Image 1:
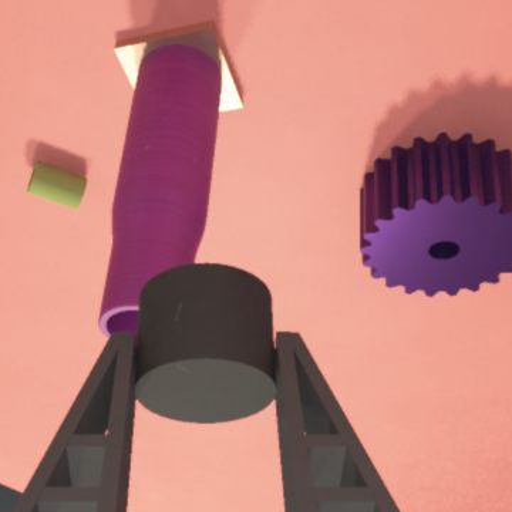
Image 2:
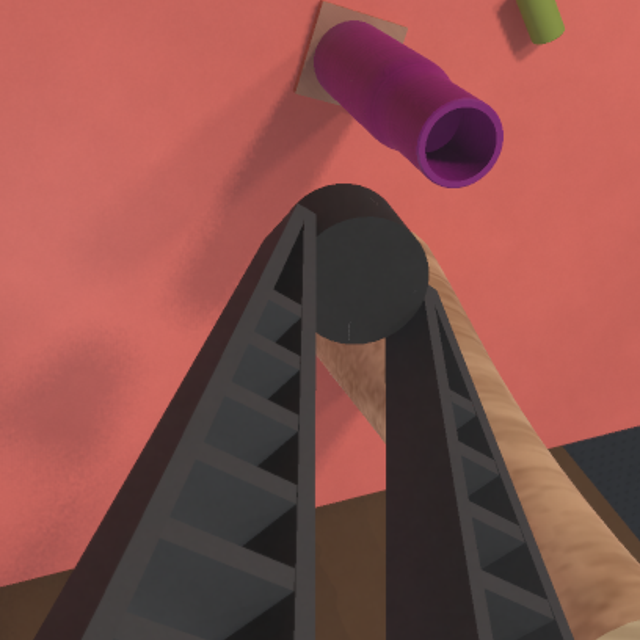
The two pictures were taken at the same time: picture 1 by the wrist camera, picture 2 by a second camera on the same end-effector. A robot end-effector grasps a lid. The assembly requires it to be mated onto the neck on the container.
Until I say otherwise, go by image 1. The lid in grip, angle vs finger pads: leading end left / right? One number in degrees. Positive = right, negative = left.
0
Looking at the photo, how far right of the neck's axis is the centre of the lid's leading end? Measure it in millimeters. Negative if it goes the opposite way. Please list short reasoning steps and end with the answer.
Leading end at [205, 300], neck at [142, 329]
Gap along the axis ≈ 9.9 mm
Pushed straight on, it lands at [210, 256]
Its miss has a component of 57.6 px right
Scale that way ≈ 5.0 px/mm
Offset = 57.6 / 5.0 = 11.5 mm
=> 11.5
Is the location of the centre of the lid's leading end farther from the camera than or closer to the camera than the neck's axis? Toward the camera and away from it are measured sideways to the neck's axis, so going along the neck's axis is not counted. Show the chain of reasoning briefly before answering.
Image 1: leading end at [205, 300], neck at [142, 329]
Image 2: leading end at [339, 242], neck at [461, 144]
Let g be the gap along the axis, d the offset away from image 1's camera, and s the offset to the right in image 1
s ≈ 11.5 mm
In image 1 it looks -6.9 mm out along the axis: 0.86 g + 0.51 d - 0.02 s = -6.9
In image 2 it looks 28.5 mm across the axis (down is positive): -1.0 d - 0.08 s = 28.5
Solving: g = 9.7 mm, d = -29.4 mm
=> Closer
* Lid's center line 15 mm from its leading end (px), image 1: [205, 374]
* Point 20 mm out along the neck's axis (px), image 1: [129, 413]
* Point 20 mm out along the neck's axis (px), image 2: [505, 178]
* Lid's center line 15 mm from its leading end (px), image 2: [357, 274]
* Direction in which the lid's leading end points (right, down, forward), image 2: [-0.22, -0.38, 0.90]
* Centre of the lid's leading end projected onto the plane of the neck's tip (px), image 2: [326, 222]
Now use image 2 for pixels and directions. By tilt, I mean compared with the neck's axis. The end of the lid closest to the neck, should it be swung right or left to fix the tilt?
It should be swung left.
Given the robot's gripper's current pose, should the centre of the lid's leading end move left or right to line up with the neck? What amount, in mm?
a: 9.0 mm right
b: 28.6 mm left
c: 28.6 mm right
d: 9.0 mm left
c
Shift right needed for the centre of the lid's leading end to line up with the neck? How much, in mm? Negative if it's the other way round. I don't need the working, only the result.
28.6
